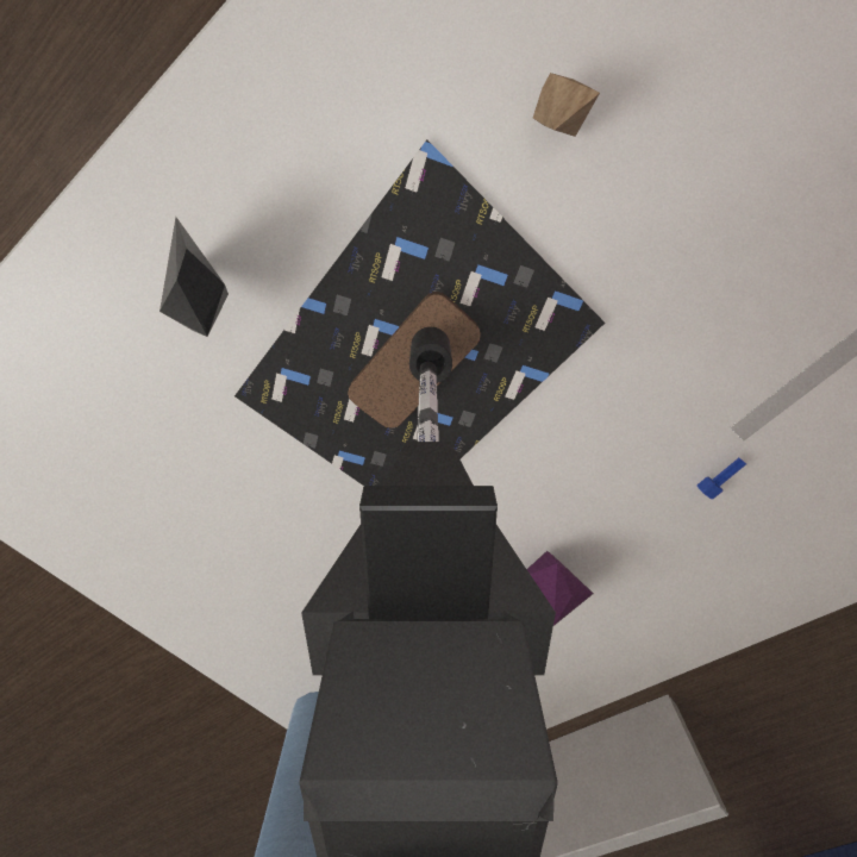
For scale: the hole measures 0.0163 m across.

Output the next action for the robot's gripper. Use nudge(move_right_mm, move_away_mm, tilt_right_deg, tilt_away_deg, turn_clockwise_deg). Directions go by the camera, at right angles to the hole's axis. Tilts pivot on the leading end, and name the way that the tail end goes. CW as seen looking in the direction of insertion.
nudge(1.6, 0.0, 0, 1, 0)
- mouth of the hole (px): [430, 364]
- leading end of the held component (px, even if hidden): [428, 368]
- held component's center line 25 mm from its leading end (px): [427, 385]
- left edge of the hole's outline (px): [416, 364]
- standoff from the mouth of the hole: 7.0 mm
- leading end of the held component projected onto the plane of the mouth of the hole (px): [428, 364]
